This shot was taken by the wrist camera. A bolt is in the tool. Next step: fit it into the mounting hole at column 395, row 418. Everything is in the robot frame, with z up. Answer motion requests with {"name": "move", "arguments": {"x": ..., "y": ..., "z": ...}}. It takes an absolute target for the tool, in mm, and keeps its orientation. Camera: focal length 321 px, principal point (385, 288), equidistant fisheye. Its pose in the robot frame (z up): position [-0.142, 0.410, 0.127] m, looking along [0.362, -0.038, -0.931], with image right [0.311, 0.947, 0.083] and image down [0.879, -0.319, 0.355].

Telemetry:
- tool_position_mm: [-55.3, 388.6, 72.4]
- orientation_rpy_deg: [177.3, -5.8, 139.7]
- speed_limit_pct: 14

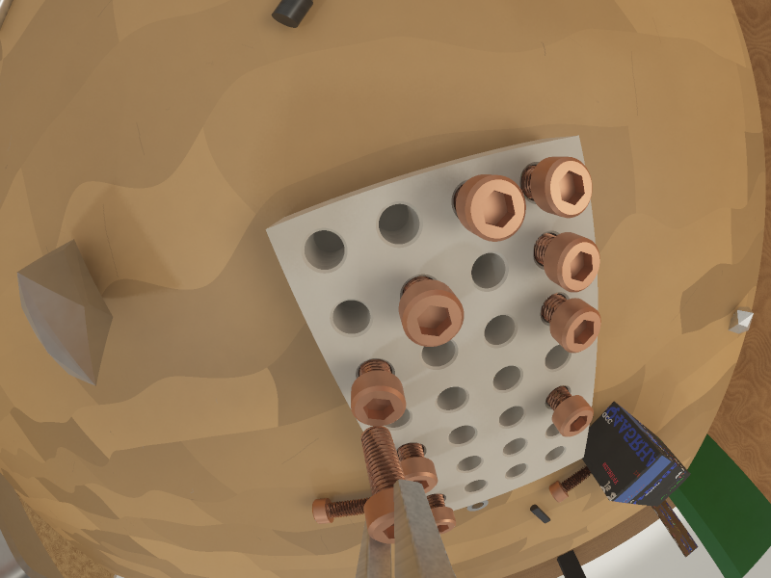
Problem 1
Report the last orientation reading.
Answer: [177.3, -5.8, 139.7]
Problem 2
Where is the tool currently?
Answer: [-55.3, 388.6, 72.4]
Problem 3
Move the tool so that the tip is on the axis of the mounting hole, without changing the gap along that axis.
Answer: {"name": "move", "arguments": {"x": -48.7, "y": 395.9, "z": 72.4}}
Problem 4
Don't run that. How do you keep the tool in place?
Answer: {"name": "move", "arguments": {"x": -55.3, "y": 388.6, "z": 72.4}}
